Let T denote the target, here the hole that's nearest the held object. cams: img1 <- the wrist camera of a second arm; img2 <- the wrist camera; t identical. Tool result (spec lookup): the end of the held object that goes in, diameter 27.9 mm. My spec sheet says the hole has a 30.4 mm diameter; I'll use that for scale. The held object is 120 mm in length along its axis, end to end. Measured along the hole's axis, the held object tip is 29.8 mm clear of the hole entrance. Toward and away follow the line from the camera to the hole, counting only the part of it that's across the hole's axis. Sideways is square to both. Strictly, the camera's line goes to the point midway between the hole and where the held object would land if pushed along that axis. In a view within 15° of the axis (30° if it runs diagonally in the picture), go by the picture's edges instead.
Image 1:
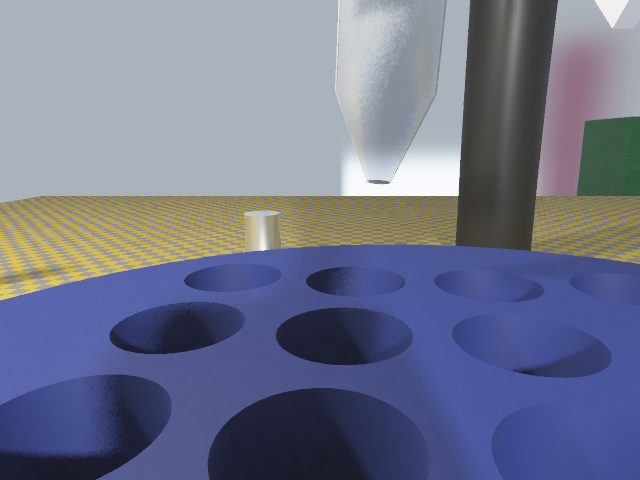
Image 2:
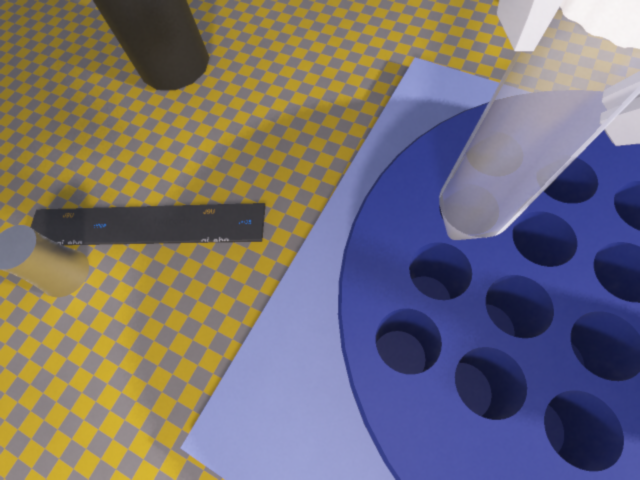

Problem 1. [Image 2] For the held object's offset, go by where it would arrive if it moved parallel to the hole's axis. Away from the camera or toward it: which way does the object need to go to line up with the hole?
toward
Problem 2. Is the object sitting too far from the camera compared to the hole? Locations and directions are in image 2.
Yes
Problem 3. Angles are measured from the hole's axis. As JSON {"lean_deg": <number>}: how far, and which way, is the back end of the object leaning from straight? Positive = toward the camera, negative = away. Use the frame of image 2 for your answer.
{"lean_deg": -3.6}
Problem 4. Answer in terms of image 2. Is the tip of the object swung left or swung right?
It's swung left.
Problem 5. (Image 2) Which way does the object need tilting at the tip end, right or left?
Right
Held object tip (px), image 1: [378, 182]
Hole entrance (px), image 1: [355, 280]
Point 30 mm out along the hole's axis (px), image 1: [355, 181]
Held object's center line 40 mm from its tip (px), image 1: [389, 33]
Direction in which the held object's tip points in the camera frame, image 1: [-0.03, 0.95, 0.31]
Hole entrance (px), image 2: [440, 270]
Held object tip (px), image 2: [454, 232]
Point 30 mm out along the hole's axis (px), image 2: [452, 246]
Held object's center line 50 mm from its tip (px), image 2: [504, 165]
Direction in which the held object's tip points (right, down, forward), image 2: [-0.01, 0.41, 0.91]
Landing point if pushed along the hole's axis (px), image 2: [442, 258]
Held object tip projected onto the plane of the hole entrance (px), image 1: [377, 279]
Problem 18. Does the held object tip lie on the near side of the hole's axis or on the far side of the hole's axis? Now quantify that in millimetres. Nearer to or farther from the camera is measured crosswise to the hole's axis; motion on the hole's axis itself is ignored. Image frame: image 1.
Far side, 1 mm
